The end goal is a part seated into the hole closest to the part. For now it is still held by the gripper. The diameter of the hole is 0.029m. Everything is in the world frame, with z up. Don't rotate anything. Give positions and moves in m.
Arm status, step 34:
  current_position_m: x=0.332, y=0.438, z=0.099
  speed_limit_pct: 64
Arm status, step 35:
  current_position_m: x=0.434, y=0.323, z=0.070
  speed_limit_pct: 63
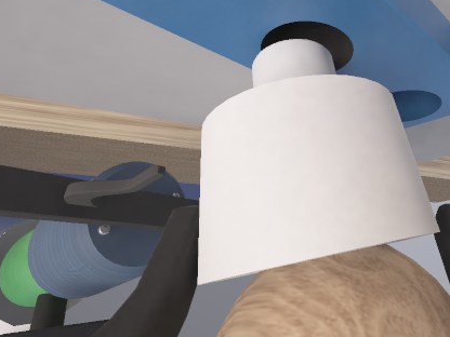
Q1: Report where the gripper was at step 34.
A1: x=0.332, y=0.438, z=0.099
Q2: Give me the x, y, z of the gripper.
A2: x=0.434, y=0.323, z=0.070
